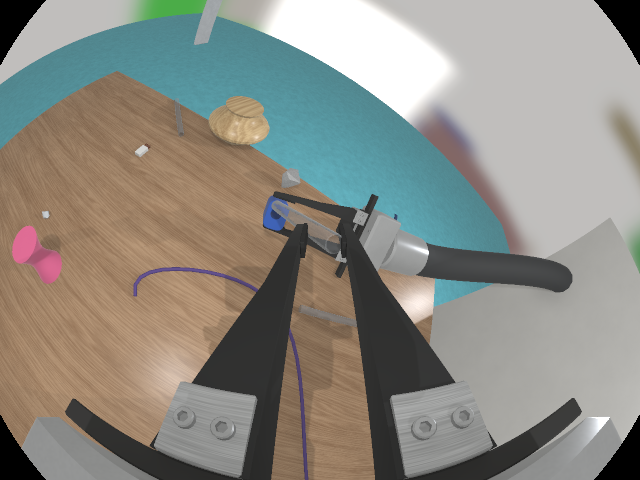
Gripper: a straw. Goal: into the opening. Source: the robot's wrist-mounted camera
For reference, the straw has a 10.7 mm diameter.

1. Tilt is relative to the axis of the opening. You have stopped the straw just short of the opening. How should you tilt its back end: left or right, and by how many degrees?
Left, 10°

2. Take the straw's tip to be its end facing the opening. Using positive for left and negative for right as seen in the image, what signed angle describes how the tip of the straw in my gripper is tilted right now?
10°

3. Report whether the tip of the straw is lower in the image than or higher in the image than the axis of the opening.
Higher

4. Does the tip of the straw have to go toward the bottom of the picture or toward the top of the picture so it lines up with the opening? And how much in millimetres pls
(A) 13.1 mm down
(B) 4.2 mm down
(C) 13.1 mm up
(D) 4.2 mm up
A

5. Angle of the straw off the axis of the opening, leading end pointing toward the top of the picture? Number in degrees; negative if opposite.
-4

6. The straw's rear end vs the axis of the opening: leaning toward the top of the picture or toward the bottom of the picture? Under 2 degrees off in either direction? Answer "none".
Up

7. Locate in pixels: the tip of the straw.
[276, 205]

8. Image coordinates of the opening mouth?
[276, 213]

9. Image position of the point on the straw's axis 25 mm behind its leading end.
[282, 209]

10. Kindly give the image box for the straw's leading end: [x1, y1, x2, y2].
[271, 200, 281, 210]

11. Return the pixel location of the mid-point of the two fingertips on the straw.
[323, 229]

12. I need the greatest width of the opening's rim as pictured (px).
11 px

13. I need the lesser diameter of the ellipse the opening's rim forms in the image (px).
11 px

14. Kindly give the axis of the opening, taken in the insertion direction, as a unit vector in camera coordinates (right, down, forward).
[-0.24, -0.37, 0.90]

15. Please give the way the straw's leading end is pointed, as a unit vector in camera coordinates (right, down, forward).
[-0.40, -0.29, 0.87]

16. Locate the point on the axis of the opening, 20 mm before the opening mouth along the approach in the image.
[277, 219]

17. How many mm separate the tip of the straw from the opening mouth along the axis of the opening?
Can't tell exactly at this size: roughly 2 to 28 mm. A closer look would settle it.

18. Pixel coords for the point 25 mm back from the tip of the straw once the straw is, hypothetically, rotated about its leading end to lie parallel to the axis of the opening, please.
[278, 212]

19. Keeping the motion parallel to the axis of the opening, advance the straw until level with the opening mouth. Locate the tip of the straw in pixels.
[275, 202]

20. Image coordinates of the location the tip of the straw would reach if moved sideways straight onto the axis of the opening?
[277, 218]
